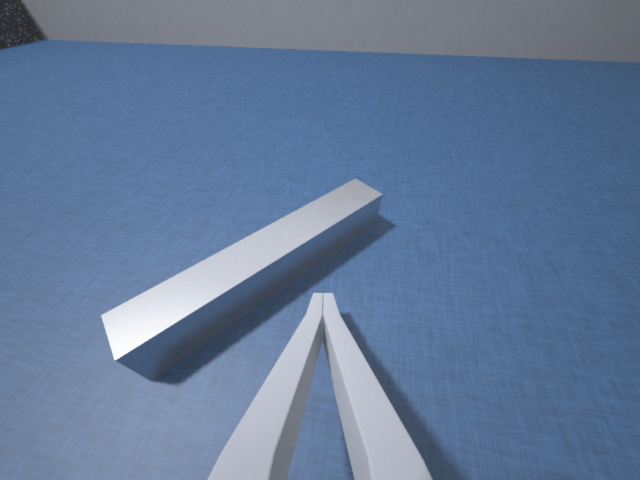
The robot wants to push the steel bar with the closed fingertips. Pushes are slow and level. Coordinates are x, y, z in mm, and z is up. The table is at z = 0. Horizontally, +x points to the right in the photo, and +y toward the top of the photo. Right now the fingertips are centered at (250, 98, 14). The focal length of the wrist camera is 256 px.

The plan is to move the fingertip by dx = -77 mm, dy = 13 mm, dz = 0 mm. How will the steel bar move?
It slides, and turns clockwise by about 20° (seen from above).

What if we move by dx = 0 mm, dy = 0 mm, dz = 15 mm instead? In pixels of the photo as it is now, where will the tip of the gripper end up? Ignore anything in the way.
(323, 288)

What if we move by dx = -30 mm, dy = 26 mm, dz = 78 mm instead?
(235, 121)

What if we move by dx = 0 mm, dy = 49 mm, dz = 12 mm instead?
(322, 220)

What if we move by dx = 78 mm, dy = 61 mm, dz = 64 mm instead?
(486, 122)

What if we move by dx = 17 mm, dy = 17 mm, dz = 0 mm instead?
(353, 276)

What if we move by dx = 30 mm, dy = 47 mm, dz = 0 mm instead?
(371, 236)

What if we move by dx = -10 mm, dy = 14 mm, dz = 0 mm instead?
(304, 281)
